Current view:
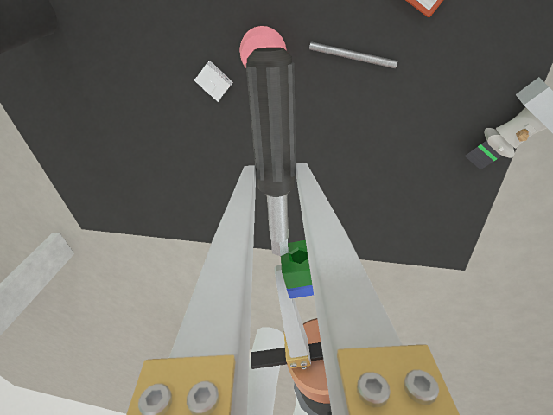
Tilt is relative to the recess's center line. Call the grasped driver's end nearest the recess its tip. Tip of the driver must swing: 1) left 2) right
2
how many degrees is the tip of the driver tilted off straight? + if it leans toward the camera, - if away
+4.4°
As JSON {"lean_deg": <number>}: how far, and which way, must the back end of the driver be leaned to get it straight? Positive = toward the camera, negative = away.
{"lean_deg": 4.4}
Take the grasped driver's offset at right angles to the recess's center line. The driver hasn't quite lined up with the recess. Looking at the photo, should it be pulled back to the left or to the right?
It should be pulled back to the right.
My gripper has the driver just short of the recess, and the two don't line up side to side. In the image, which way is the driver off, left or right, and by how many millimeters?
Left, 9.6 mm
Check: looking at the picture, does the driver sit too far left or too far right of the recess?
Too far left
